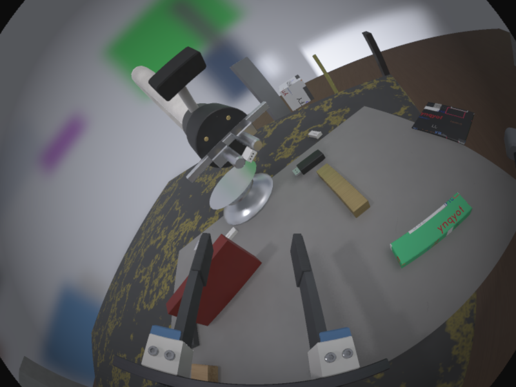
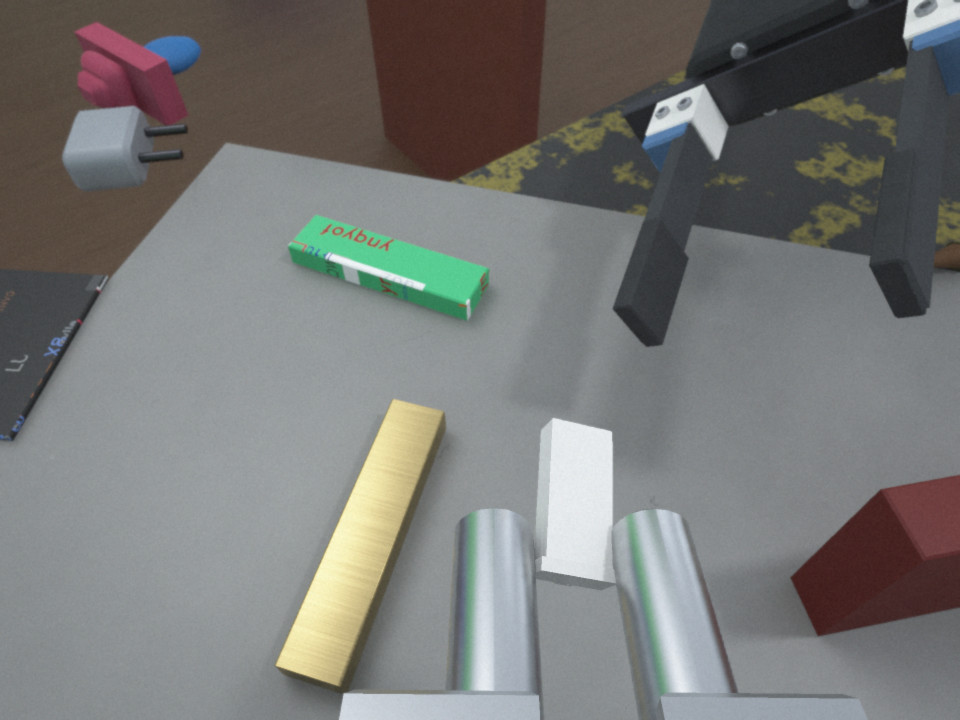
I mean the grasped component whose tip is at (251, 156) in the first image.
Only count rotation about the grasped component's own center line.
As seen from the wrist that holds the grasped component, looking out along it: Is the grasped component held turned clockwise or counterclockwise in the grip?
clockwise

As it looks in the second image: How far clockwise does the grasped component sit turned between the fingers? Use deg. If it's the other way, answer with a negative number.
18

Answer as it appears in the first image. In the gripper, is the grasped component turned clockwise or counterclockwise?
counterclockwise

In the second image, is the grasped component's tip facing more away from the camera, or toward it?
away
